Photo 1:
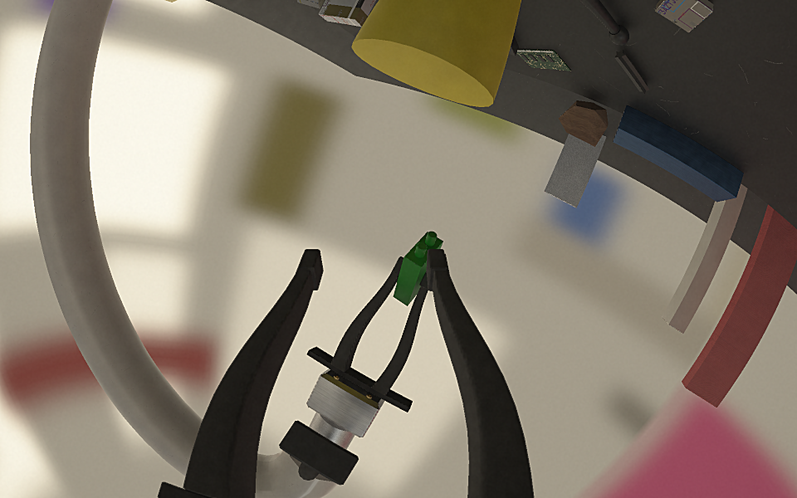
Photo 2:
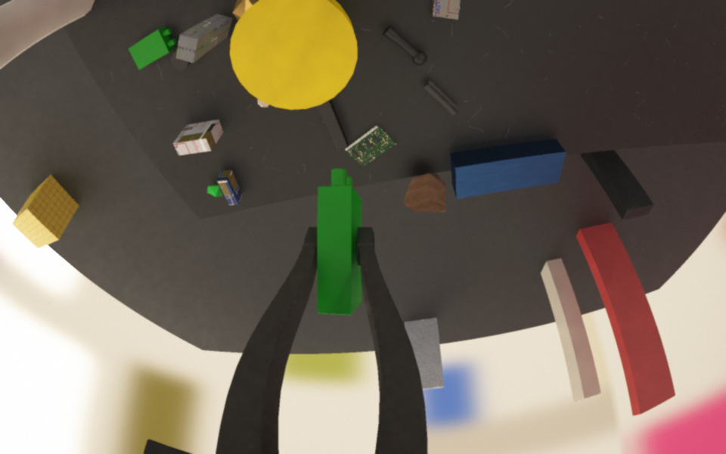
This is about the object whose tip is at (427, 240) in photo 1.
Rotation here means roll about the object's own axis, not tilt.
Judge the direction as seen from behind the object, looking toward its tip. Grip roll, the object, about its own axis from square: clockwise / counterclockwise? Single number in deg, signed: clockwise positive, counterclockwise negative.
-7
